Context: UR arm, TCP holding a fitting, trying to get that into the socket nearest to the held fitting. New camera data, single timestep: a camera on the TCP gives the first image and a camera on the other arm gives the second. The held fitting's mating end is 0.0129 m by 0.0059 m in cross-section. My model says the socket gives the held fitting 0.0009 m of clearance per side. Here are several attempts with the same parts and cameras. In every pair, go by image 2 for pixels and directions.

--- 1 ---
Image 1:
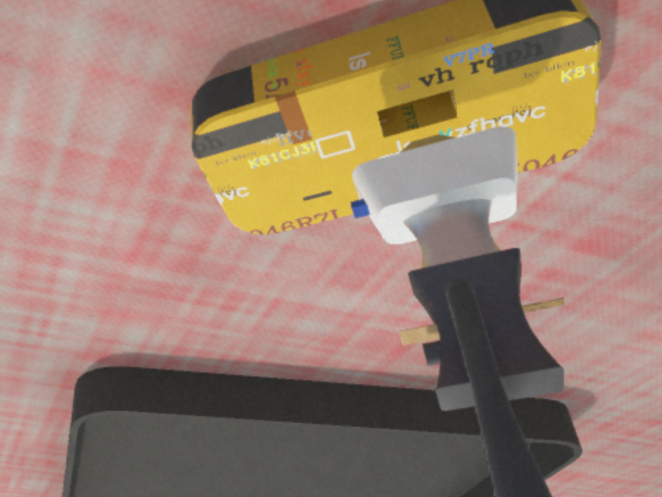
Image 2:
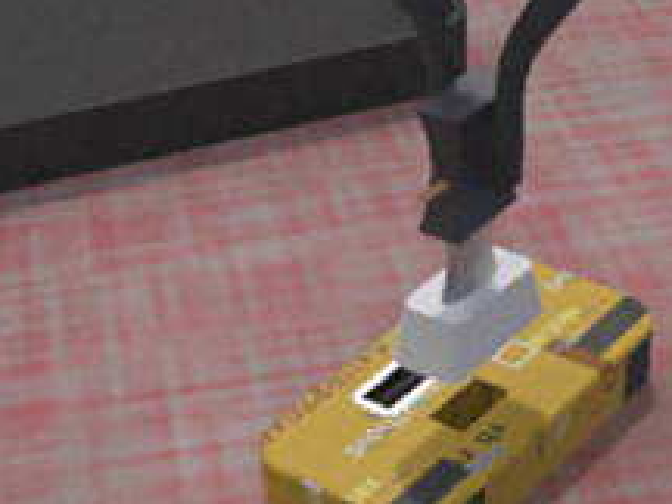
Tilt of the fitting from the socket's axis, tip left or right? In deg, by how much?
0.0°

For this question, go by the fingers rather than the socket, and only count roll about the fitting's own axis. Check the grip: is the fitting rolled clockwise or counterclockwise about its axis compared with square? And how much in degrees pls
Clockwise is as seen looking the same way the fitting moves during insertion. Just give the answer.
0.0°

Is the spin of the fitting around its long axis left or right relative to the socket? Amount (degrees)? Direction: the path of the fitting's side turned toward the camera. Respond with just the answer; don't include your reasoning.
0.0°

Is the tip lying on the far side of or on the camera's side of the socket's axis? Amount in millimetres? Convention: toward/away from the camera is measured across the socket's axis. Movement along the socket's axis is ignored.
0.0 mm
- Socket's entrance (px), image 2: (469, 404)
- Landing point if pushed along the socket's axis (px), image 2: (469, 404)
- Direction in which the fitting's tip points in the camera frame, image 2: [0.08, 0.74, 0.67]

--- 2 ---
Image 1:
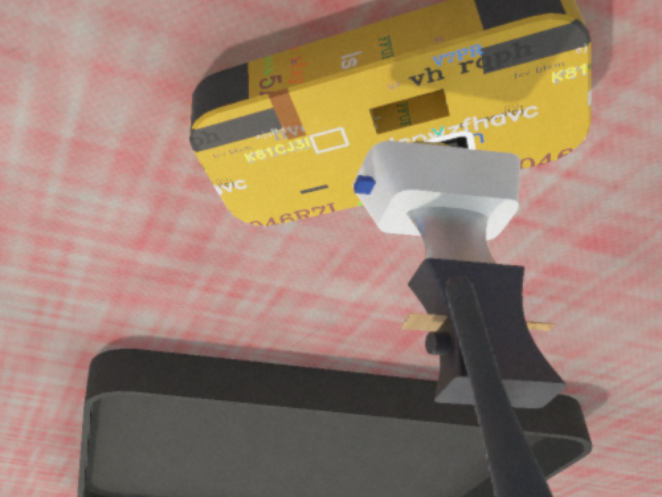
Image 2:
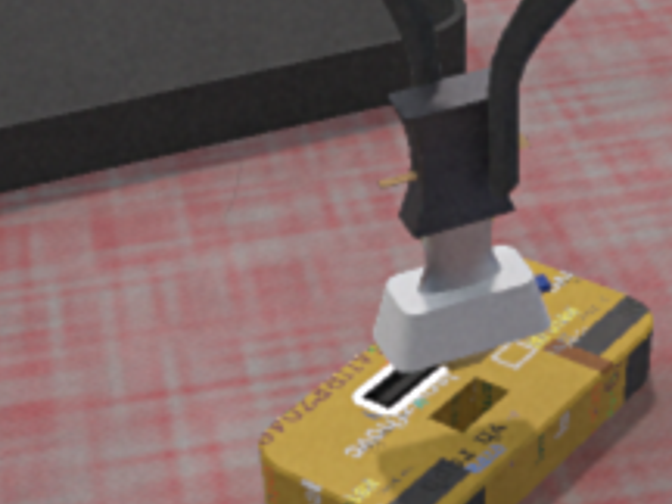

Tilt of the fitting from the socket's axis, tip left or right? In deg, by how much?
Right, 1.7°

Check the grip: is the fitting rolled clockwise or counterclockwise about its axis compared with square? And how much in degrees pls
Clockwise, 30.2°

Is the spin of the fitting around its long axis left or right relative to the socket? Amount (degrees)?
Left, 31.8°

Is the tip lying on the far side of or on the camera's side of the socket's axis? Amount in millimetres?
Camera's side, 1.5 mm
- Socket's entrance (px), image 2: (469, 404)
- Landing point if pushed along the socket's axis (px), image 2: (463, 409)
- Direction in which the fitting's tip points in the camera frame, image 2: [0.11, 0.71, 0.70]
